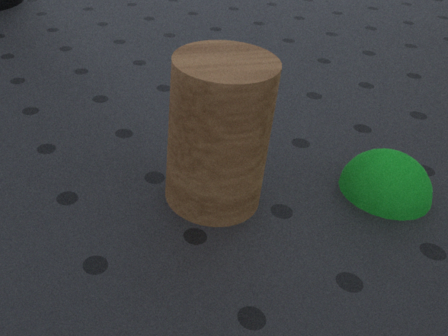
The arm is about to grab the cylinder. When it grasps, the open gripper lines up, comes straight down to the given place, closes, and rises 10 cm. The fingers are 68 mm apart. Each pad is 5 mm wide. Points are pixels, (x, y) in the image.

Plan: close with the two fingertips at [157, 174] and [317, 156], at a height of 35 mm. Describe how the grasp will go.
It slips out as the fingers close.
